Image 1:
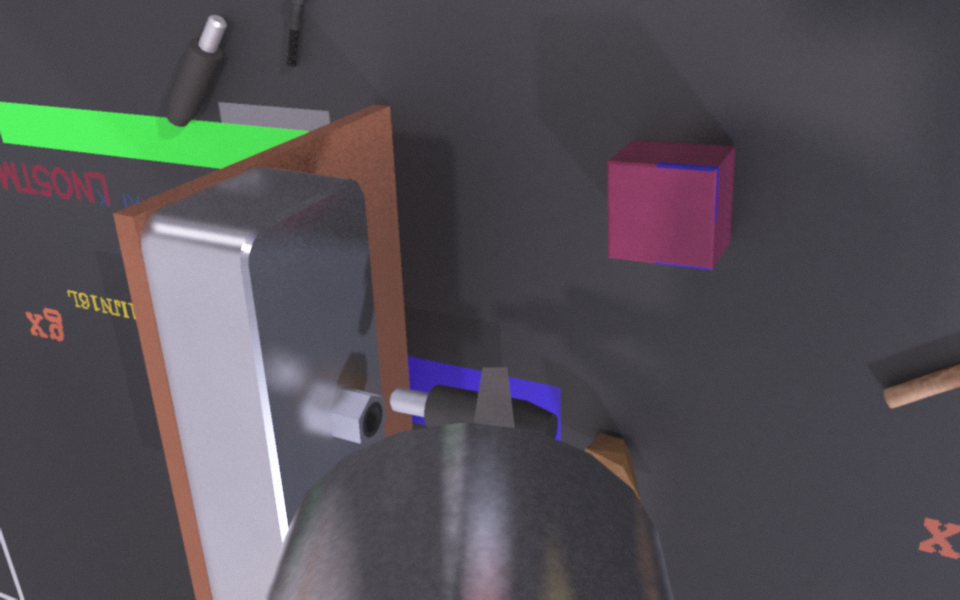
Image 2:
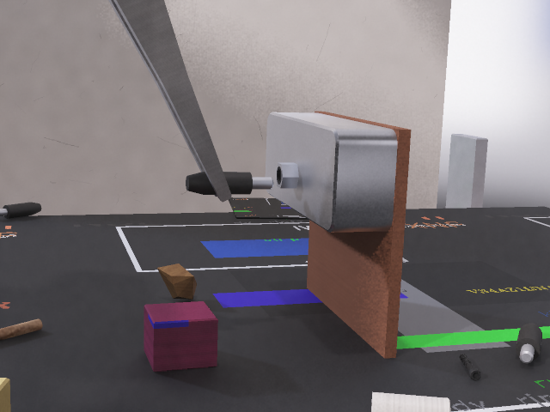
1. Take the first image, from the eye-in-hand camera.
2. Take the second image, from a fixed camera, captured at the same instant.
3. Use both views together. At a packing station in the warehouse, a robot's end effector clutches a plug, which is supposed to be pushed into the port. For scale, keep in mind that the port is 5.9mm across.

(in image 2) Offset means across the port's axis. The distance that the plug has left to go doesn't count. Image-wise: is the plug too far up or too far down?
Too far down
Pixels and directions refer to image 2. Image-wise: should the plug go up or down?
Up
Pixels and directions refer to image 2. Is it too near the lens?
Yes
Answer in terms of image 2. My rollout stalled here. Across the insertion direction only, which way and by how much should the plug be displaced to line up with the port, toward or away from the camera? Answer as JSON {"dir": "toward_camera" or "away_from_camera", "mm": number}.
{"dir": "away_from_camera", "mm": 4.8}
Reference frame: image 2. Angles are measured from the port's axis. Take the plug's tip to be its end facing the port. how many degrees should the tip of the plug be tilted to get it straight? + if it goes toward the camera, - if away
+4°
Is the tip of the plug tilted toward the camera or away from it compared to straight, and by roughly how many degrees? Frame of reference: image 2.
Away from the camera, 4°
